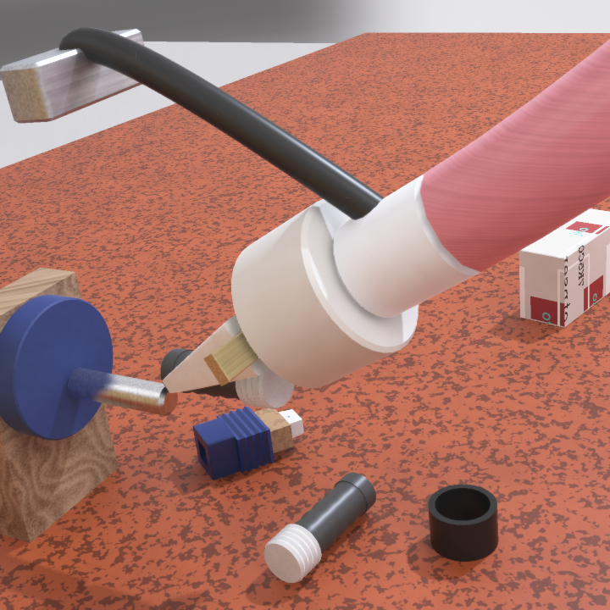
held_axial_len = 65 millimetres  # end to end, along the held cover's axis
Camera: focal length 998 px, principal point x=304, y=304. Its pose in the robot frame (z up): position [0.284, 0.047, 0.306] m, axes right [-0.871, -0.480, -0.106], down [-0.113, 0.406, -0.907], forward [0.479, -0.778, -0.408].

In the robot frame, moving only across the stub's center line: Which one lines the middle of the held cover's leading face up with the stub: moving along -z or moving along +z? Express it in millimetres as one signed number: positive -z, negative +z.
14.7
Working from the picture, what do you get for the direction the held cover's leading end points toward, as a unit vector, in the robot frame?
[0.98, -0.15, -0.14]
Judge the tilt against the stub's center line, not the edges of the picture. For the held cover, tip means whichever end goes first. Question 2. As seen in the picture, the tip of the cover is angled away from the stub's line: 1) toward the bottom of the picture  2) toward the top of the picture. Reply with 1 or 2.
1
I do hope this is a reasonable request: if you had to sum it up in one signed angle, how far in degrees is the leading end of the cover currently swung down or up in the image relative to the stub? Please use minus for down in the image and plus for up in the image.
-2°
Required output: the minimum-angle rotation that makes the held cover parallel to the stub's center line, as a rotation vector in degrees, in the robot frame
[0, -8, 9]
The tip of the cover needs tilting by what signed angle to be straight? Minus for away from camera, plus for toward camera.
+12°
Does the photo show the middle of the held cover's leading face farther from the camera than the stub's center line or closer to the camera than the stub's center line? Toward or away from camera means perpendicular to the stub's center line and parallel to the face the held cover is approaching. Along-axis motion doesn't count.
closer
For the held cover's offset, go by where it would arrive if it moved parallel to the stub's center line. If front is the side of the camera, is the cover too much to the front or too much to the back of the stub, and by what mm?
Too much to the front, 4.3 mm.
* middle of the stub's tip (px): x=171, y=400
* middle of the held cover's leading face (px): x=176, y=369
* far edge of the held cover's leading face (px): x=191, y=372
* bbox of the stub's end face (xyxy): [163, 389, 177, 412]
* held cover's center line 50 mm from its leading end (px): x=253, y=379
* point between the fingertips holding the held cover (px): x=183, y=373
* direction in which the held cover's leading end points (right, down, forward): [-0.77, -0.05, 0.64]
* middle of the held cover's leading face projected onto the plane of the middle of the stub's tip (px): x=172, y=369
